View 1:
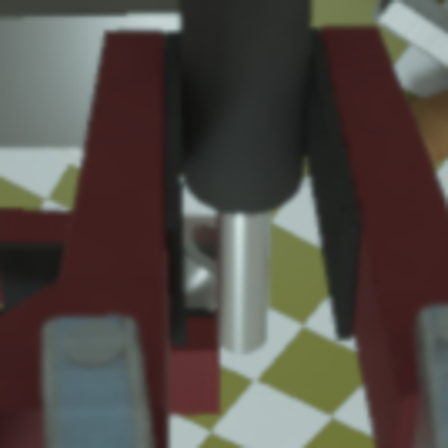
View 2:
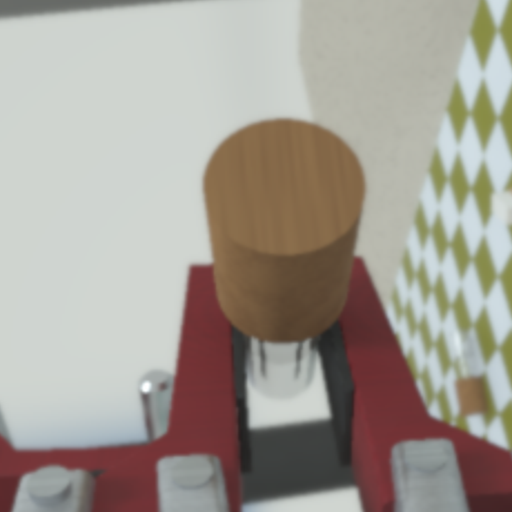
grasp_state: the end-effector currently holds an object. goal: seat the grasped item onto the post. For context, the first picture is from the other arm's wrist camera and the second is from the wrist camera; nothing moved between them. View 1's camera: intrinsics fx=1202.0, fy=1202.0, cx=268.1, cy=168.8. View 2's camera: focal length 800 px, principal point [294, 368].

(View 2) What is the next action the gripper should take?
Tilt the object's tail end 31° away from the camera, pivoting on its leading end. Move the object 22.2 mm left and 5.2 mm away from the camera. Then push it straight on.
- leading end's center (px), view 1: [212, 243]
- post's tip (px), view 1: [241, 340]
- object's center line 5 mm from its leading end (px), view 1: [195, 265]
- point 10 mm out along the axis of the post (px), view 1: [241, 393]
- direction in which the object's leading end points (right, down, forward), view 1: [0.53, -0.67, -0.51]
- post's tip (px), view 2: [155, 376]
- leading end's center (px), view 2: [280, 367]
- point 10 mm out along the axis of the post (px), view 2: [149, 330]
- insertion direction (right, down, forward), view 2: [0.01, 0.80, 0.60]
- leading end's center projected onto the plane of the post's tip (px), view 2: [280, 383]
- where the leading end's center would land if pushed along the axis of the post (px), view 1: [212, 224]
